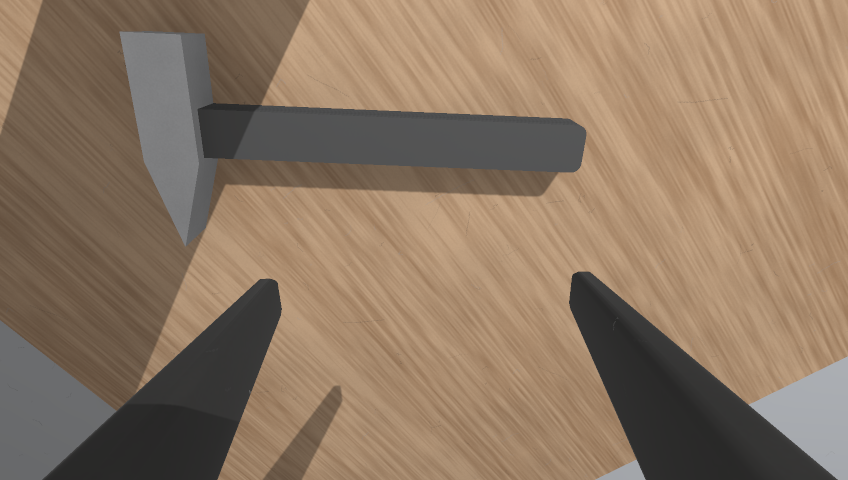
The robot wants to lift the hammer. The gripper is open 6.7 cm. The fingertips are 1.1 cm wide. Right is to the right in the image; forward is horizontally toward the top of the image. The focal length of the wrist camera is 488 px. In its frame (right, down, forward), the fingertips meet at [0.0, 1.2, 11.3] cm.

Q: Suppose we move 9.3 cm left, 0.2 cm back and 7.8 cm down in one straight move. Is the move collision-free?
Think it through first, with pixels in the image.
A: Path of the gripper's tip: [425, 292] to [174, 195]
Height above the table: 12.5 cm to 4.7 cm
Nothing is in the way.
Answer: Yes

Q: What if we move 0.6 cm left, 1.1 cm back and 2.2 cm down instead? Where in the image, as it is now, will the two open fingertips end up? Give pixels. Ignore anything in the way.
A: [283, 289] and [522, 284]

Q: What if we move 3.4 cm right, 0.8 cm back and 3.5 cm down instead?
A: [425, 259] and [647, 254]
